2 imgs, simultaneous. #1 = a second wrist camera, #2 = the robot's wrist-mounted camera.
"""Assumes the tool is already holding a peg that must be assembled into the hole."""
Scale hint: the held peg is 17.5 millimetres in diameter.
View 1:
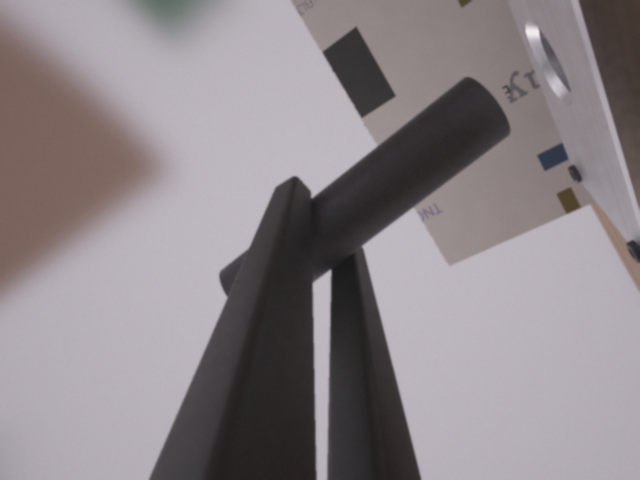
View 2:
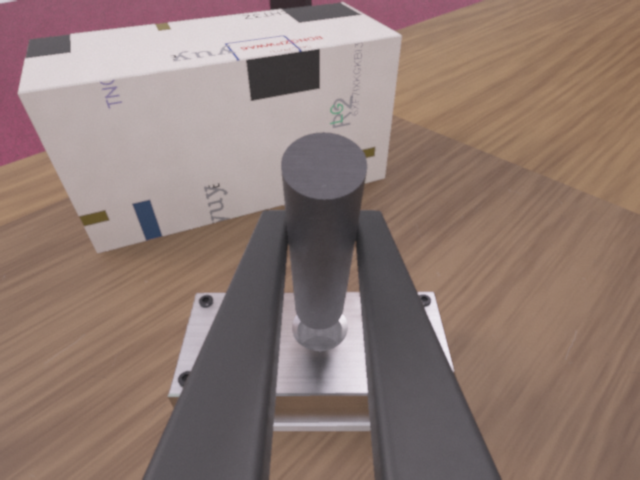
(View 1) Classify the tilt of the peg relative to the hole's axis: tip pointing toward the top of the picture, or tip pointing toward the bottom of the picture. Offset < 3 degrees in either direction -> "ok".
up

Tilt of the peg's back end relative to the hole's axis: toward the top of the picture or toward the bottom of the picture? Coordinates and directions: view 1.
down

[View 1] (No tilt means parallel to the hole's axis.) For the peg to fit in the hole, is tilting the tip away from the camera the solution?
No

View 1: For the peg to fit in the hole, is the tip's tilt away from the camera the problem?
Yes

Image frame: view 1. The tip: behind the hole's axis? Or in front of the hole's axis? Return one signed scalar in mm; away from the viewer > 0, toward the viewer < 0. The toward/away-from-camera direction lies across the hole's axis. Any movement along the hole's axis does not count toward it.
-2

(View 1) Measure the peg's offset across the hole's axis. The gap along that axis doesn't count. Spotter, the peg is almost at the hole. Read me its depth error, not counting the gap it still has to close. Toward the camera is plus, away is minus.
+2 mm

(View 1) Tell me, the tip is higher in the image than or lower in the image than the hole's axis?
lower

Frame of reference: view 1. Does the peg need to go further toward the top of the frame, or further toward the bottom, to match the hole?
Further toward the top
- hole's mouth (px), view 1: [548, 64]
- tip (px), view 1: [485, 107]
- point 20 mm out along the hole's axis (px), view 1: [465, 113]
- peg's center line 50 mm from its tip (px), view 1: [320, 234]
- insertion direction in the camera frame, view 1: [0.81, -0.43, -0.40]
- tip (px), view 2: [319, 306]
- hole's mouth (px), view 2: [319, 327]
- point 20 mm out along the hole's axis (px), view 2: [319, 293]
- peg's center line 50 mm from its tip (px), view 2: [321, 233]
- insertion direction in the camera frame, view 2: [0.00, 0.74, 0.68]
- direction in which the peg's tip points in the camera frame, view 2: [-0.02, 0.51, 0.86]
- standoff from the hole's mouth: 16 mm
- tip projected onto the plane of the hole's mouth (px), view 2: [319, 331]
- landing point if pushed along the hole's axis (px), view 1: [552, 68]

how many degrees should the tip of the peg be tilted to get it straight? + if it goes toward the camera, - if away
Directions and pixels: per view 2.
+17°

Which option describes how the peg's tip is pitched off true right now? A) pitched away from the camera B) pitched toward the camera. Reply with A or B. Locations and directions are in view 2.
A
